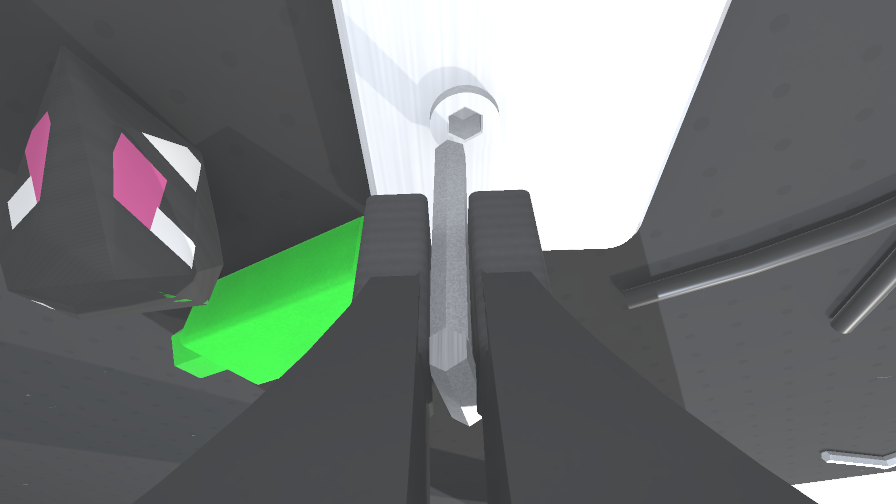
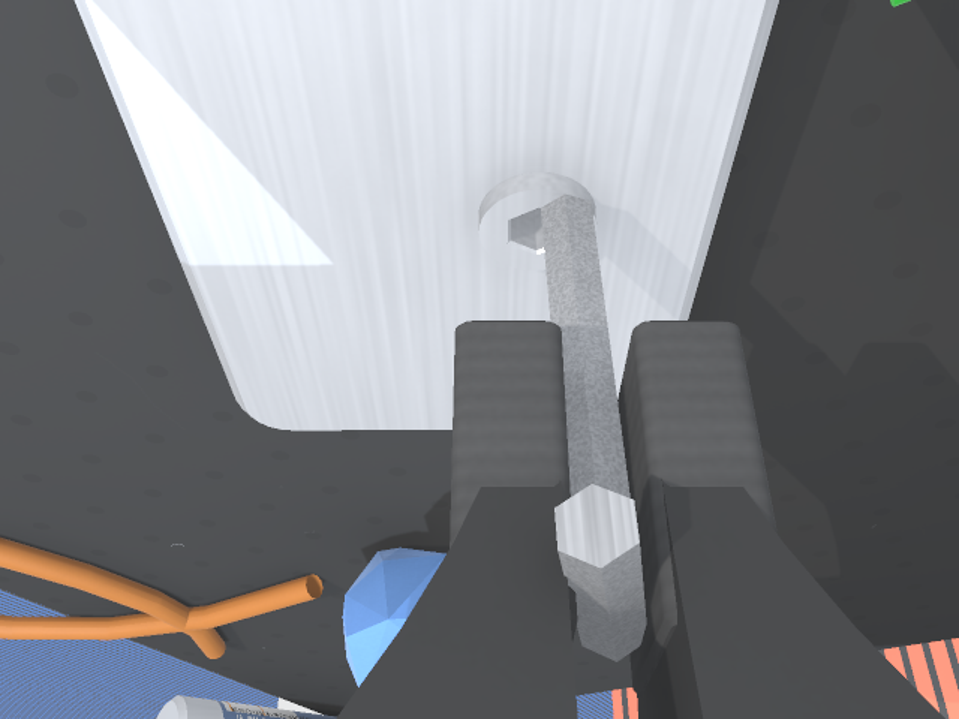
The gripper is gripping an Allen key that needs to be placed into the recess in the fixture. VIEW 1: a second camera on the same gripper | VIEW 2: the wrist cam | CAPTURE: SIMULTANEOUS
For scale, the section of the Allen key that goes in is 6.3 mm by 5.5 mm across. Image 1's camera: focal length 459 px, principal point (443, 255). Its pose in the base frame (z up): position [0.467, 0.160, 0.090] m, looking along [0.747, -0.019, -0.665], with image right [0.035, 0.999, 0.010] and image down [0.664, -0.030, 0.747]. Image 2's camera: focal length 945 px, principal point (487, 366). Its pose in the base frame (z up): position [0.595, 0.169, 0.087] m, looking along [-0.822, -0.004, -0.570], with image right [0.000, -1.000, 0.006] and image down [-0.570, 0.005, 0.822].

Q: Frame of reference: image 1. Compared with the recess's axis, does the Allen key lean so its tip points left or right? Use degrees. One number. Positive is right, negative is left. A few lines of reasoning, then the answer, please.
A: Tip at (450, 151)
30 mm back along its center line: (450, 271)
If it were straight, that would be at (454, 268)
The difference has a component of 4.5 px left
At about 6.5 px/mm, that's 4.5 / 6.5 = 0.7 mm
Its back end leans asin(0.7 / 30) = 1° that way, so its tip points right
Final answer: 1
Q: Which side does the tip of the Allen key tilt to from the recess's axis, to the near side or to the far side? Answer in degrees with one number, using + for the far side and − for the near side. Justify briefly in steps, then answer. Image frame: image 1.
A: Tip at (450, 151)
30 mm back along its center line: (450, 271)
If it were straight, that would be at (454, 268)
The difference has a component of 2.5 px to the far side
At about 4.17 px/mm, that's 2.5 / 4.17 = 0.6 mm
Its back end leans asin(0.6 / 30) = 1° that way, so its tip points to the near side
Final answer: -1
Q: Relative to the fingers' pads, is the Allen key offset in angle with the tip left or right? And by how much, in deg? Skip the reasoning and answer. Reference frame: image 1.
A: Right, 2°
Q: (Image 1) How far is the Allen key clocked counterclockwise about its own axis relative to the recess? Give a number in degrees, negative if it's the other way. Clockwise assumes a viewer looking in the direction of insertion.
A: 10
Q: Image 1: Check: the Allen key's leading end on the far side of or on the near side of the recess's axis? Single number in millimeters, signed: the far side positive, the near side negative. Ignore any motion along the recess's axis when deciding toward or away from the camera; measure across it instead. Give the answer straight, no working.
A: 4.7
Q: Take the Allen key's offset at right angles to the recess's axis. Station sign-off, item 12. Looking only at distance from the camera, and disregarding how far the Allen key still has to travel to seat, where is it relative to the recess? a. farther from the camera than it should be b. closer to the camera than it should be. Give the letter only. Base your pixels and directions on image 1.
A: a
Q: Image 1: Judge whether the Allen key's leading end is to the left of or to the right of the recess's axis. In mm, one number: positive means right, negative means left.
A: -3.1
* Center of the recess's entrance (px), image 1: (464, 125)
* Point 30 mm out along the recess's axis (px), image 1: (473, 238)
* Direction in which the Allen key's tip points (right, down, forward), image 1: [0.01, -0.76, 0.65]
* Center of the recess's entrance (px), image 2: (537, 232)
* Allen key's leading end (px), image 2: (567, 212)
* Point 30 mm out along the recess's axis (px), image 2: (549, 463)
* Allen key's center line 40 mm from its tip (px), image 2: (604, 552)
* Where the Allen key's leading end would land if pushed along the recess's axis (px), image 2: (566, 201)
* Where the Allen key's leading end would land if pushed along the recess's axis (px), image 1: (450, 146)
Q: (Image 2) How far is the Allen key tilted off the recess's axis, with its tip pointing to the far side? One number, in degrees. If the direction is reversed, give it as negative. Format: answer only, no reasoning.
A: 1
